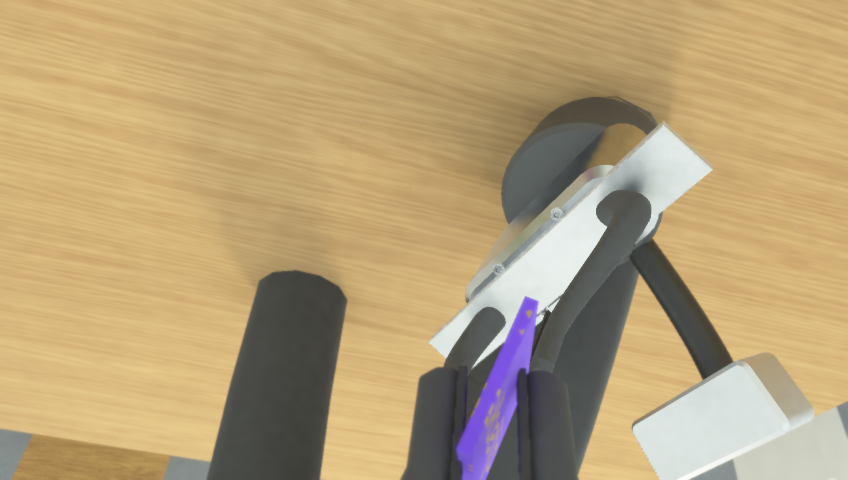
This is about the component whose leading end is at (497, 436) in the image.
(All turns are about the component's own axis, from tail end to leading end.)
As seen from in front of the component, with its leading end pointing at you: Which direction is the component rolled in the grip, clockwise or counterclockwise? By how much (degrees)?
counterclockwise, 22°

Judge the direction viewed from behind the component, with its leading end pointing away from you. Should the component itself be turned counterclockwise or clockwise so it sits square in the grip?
counterclockwise

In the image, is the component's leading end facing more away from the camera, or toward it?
away

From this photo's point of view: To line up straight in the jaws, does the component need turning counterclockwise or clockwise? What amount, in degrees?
counterclockwise, 22°
